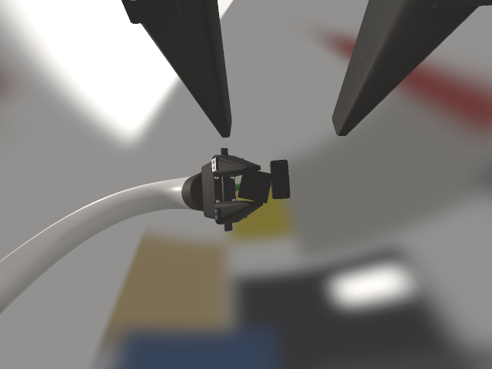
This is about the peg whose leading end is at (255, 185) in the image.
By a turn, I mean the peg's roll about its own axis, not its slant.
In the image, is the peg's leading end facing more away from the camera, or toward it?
toward
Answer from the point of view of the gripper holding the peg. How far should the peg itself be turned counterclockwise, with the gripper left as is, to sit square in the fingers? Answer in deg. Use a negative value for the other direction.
-15
